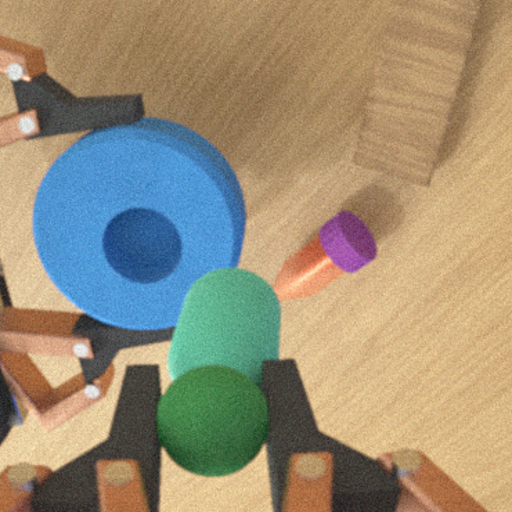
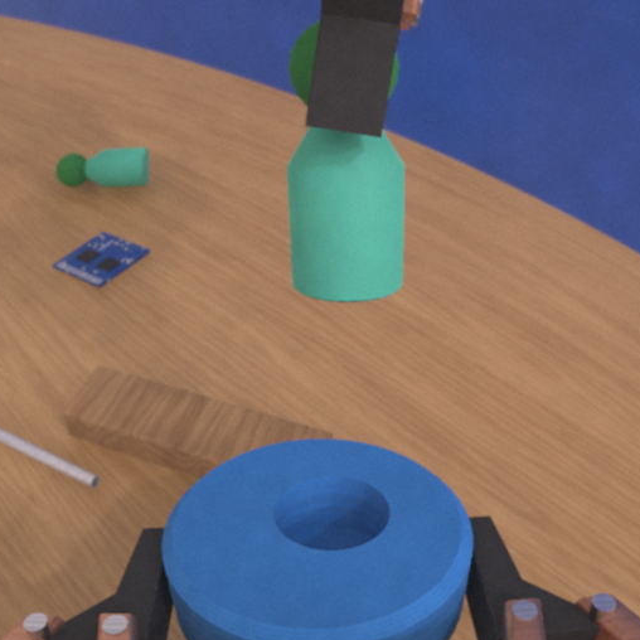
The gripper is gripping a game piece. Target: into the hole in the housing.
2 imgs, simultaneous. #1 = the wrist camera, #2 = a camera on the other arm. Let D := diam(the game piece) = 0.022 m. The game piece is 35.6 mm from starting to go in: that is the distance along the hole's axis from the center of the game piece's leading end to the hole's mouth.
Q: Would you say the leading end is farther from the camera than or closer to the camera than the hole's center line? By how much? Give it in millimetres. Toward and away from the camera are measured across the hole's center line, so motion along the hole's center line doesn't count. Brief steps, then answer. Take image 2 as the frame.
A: Image 2: leading end at [347, 283], hole at [331, 510]
Image 1: leading end at [232, 311], hole at [141, 246]
Let g be the gap along the axis, d the offset away from image 2's camera, and s the offset to the right in image 2
s ≈ 3.5 mm
In image 2 it looks 44.8 mm out along the axis: 0.77 g + 0.63 d - 0.01 s = 44.8
In image 1 it looks 3.6 mm out along the axis: 0.41 g - 0.5 d + 0.76 s = 3.6
Solving: g = 35.8 mm, d = 27.4 mm
=> Farther, 27.4 mm
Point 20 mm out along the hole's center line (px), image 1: [126, 275]
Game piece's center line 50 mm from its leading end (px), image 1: [208, 446]
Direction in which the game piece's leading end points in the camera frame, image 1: [0.13, -0.40, 0.91]
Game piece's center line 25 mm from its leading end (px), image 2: [345, 159]
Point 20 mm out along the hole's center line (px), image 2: [330, 421]
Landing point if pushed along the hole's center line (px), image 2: [348, 433]
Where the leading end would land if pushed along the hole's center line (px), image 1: [242, 252]
